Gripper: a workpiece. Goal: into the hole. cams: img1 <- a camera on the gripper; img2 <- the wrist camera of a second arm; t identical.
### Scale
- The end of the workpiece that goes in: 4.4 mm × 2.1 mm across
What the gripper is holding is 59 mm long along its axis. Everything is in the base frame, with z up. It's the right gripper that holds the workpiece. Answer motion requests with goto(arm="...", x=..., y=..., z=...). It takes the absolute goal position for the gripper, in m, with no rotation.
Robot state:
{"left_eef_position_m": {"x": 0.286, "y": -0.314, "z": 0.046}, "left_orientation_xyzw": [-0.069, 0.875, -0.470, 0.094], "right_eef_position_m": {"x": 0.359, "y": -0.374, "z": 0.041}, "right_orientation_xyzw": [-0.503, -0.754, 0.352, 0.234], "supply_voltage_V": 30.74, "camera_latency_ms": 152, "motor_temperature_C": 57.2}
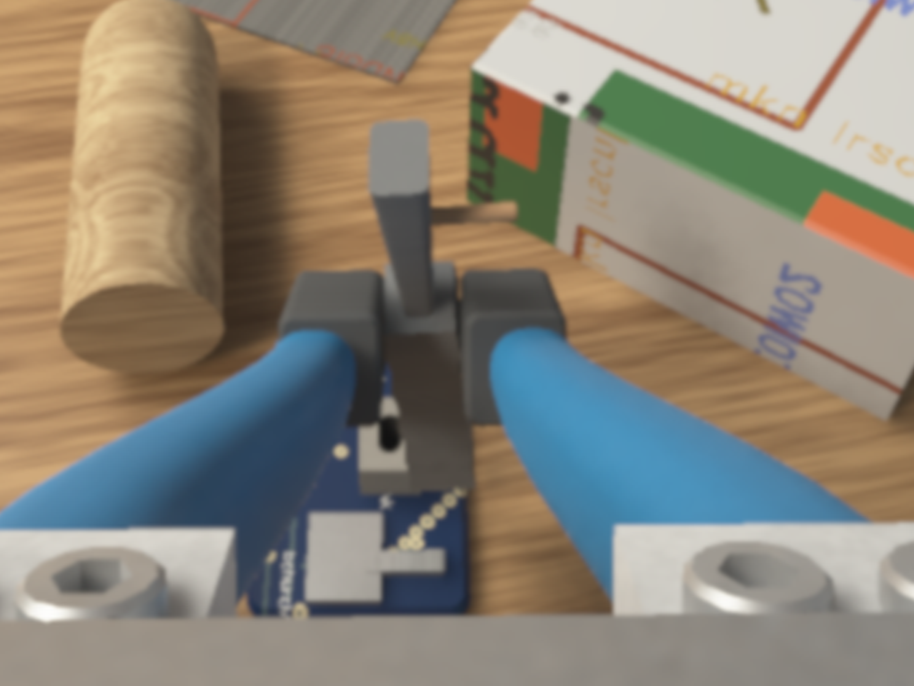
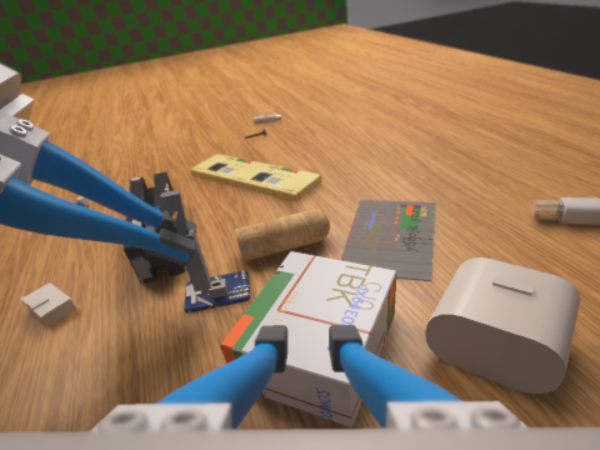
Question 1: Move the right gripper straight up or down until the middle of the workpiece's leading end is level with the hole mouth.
goto(arm="right", x=0.359, y=-0.374, z=0.041)
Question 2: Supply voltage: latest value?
30.74 V
